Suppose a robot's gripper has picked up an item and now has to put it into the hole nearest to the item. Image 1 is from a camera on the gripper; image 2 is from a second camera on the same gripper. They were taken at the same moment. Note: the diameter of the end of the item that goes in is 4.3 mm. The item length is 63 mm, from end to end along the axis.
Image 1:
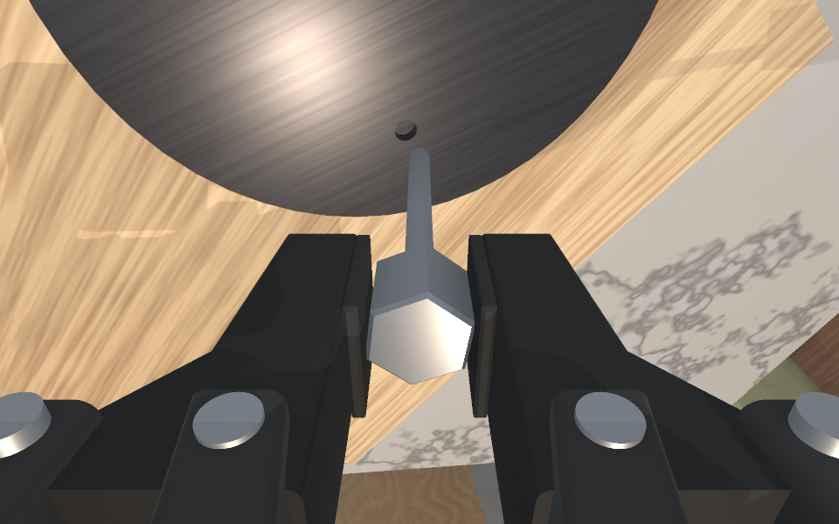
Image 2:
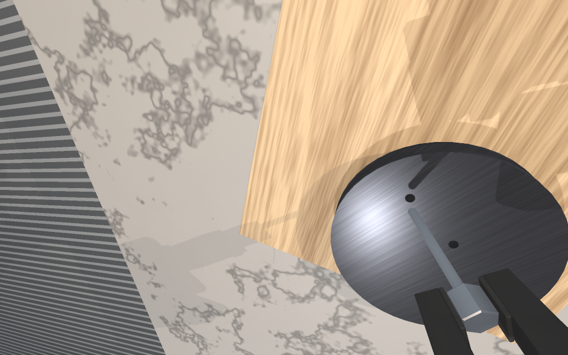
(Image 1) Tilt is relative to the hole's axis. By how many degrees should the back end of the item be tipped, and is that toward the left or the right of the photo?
7.7°, toward the right.

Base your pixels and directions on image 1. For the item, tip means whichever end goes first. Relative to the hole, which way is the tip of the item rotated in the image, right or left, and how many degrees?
Right, 7.7 degrees

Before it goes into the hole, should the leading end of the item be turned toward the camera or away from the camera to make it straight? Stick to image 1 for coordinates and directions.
toward

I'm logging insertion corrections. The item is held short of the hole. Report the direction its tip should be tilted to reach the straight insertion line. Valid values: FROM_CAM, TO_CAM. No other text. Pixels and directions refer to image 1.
TO_CAM
